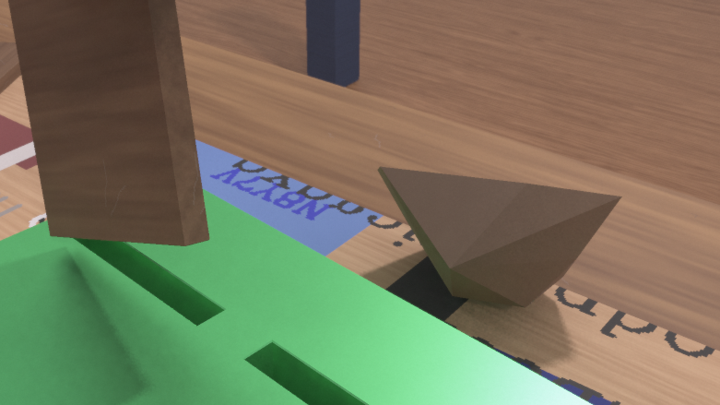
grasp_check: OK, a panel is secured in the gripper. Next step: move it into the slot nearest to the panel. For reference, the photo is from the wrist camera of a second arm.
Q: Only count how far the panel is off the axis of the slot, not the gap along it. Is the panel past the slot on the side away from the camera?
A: No
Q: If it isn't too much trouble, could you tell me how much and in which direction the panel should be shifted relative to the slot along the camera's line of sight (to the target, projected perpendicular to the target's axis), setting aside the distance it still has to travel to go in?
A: 8.9 mm away from the camera
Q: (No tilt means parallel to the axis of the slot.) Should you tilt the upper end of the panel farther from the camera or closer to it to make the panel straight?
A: closer
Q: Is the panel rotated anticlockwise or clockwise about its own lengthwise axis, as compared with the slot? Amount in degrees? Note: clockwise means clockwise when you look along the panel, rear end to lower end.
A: Anticlockwise, 1°
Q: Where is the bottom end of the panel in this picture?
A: (122, 238)
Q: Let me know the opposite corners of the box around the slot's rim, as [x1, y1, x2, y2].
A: [58, 215, 224, 325]
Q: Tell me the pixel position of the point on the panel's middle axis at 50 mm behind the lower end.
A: (87, 21)
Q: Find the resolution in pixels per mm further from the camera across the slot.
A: 2.2
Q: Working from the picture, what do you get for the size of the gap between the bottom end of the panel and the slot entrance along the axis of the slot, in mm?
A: 14.1 mm
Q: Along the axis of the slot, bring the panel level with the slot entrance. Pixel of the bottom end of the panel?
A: (130, 286)
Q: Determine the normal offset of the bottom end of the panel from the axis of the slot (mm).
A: 9.1 mm
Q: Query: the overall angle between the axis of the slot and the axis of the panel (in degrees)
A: 24°
